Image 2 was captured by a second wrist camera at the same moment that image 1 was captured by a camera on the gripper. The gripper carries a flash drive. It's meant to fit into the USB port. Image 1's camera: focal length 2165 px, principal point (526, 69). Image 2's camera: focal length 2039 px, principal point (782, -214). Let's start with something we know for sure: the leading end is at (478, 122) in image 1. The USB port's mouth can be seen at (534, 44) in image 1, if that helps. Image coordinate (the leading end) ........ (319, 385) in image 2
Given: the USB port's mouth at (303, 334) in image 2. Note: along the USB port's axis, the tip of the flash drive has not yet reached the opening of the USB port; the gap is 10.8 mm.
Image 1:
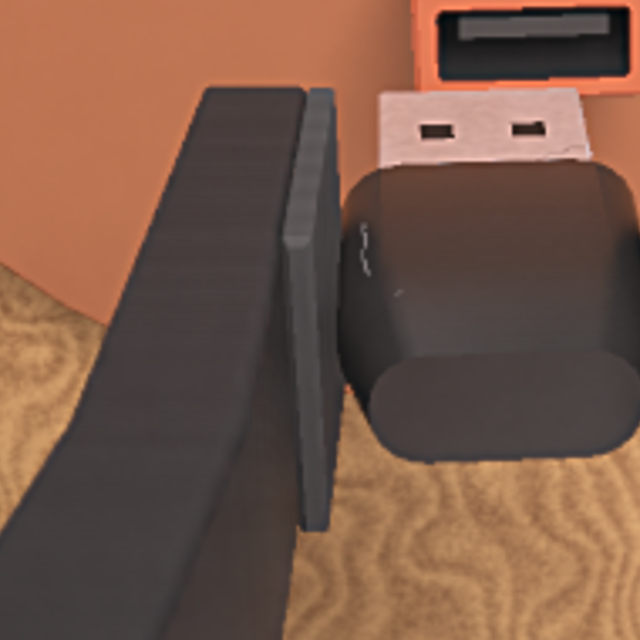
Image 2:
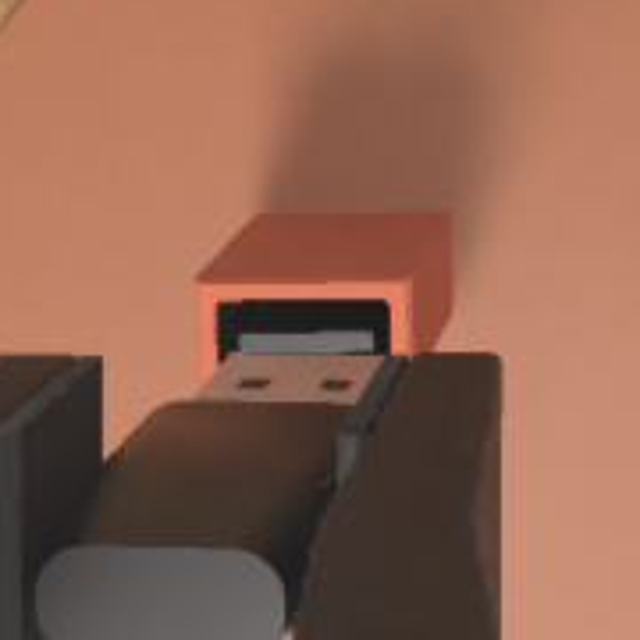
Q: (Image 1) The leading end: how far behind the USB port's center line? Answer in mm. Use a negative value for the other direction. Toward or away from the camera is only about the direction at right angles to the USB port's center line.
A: 0
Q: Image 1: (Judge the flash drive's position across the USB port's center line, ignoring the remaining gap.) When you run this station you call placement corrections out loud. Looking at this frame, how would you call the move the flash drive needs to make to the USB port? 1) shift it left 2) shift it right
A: 2
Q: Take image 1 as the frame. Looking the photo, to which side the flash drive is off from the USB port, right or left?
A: Left
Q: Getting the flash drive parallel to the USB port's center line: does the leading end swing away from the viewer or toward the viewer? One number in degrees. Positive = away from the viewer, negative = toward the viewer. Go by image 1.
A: 0
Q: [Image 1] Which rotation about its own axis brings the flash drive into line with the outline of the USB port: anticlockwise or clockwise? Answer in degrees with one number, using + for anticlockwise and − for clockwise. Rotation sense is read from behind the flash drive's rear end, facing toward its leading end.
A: 1
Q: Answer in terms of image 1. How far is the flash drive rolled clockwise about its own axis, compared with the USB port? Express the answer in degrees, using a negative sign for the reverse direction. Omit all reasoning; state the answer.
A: 1
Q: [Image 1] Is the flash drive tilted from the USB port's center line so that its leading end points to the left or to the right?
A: Left
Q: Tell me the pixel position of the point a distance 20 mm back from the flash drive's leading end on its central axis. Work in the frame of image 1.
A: (495, 291)
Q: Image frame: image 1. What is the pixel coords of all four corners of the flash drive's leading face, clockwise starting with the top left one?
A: (378, 91), (578, 85), (577, 152), (380, 158)
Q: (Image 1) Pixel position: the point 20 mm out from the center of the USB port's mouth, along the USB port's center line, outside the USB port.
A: (547, 189)
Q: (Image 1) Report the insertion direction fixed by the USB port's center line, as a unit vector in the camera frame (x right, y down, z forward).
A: [-0.03, -0.42, 0.91]
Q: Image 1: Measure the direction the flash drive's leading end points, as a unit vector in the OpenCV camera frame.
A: [-0.06, -0.42, 0.91]
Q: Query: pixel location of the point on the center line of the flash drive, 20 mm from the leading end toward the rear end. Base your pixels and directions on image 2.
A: (225, 514)
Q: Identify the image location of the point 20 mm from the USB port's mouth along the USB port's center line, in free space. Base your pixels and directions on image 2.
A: (224, 443)
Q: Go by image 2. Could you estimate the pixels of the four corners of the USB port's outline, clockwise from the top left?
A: (214, 299), (390, 297), (392, 368), (216, 370)
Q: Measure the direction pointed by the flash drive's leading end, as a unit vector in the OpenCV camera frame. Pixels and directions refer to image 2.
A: [0.04, -0.08, 1.00]
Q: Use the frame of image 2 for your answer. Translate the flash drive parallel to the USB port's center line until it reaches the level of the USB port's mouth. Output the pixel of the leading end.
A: (355, 331)
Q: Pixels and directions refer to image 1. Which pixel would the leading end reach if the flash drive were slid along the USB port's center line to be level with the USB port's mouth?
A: (476, 48)
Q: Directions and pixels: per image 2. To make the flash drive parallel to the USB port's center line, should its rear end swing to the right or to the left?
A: Right
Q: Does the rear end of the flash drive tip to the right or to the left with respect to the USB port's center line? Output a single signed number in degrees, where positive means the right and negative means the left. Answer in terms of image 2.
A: -2
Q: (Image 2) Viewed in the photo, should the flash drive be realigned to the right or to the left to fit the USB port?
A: Left
